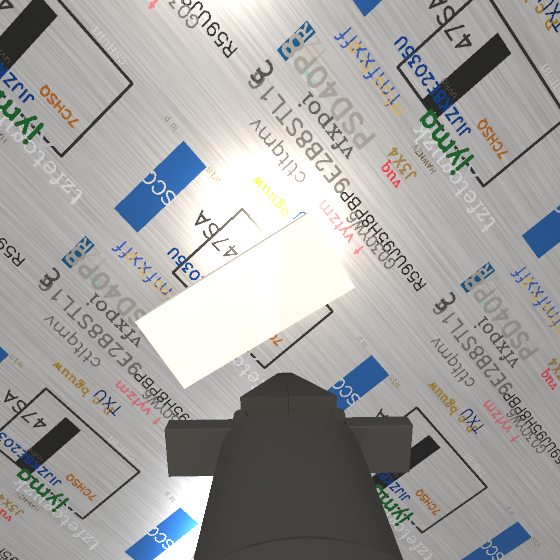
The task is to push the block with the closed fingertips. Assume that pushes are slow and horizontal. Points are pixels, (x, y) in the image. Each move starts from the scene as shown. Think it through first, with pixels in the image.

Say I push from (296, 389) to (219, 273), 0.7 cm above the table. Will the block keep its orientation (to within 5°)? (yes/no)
Center of mass: (246, 297)
Looking along the push, its line passes 0.7 cm left of the center of mass.
Pushing on the left turns it clockwise.
Answer: no

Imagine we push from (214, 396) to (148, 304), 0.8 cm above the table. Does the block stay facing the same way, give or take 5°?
Center of mass: (246, 297)
Looking along the push, its line passes 5.0 cm left of the center of mass.
Pushing on the left turns it clockwise.
Answer: No.

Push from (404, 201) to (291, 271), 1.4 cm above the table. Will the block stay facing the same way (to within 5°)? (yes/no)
Center of mass: (246, 297)
The line of the push goes through the center of mass.
That leaves almost no lever to turn it.
Answer: yes

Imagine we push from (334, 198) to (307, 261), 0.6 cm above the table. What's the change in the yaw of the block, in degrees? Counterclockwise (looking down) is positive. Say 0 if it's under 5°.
Center of mass: (246, 297)
Looking along the push, its line passes 2.3 cm left of the center of mass.
Pushing on the left turns it clockwise.
Answer: -12

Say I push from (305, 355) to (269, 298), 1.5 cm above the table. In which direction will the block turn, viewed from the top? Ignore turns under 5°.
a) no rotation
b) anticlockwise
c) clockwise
Center of mass: (246, 297)
Looking along the push, its line passes 1.0 cm right of the center of mass.
Pushing on the right turns it counterclockwise.
Answer: b
